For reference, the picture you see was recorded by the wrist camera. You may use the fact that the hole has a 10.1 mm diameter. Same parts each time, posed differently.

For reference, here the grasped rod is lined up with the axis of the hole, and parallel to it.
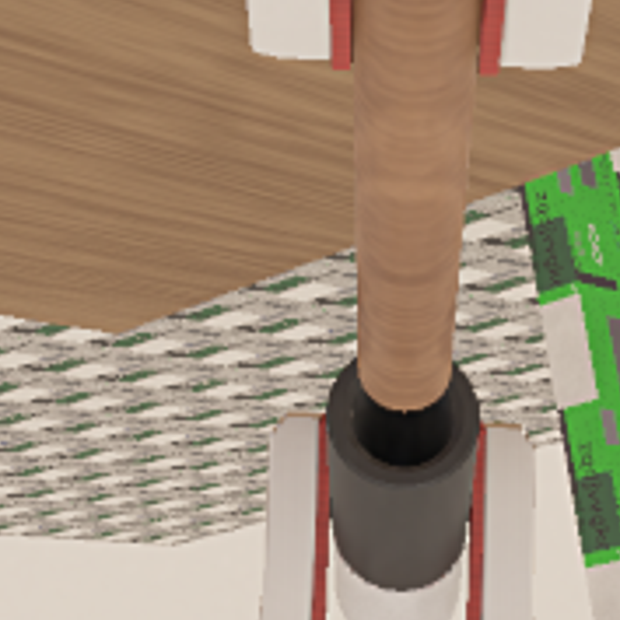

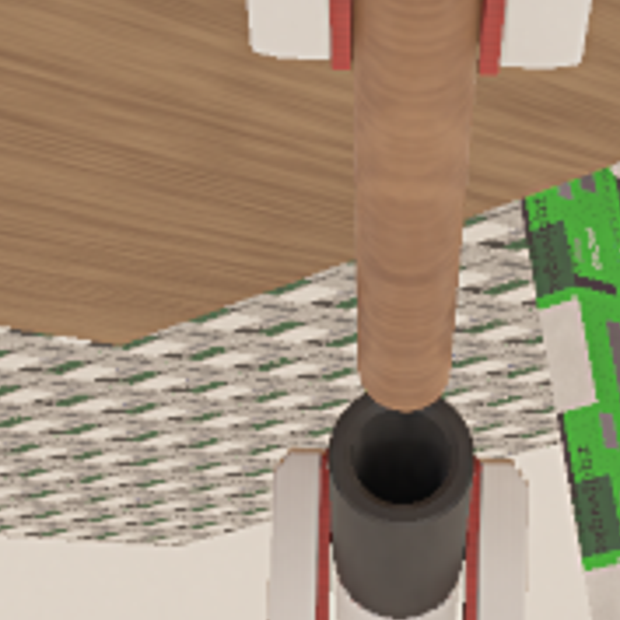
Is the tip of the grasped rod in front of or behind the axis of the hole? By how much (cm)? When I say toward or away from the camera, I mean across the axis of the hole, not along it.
in front, 0.01 cm
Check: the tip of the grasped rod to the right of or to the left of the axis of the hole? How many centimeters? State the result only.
0.00 cm
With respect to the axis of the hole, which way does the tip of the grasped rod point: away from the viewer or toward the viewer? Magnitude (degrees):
0°
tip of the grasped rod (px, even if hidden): [404, 370]
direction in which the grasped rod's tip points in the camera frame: [0.05, 0.57, 0.82]

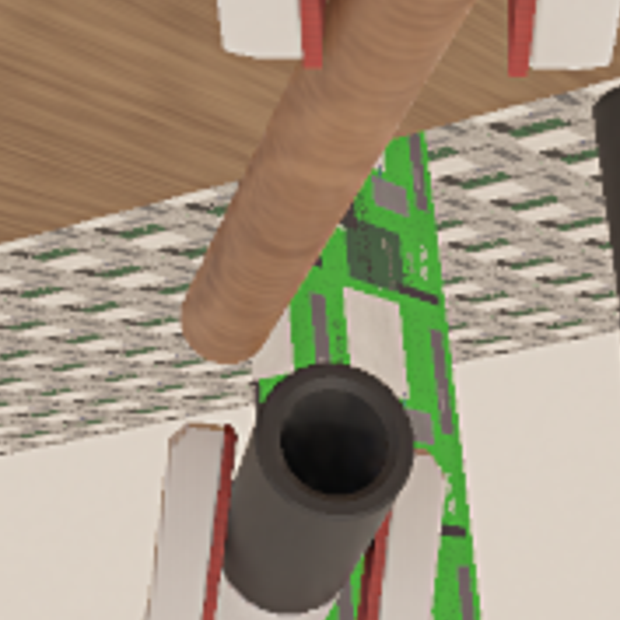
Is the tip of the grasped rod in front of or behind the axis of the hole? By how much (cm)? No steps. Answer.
behind, 0.54 cm
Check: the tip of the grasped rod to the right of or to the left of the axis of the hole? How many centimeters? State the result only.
left, 1.34 cm
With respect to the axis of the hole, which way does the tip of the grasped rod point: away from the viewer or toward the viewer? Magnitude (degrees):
away, 1°
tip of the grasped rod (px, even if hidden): [223, 323]
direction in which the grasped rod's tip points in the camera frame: [-0.20, 0.50, 0.84]
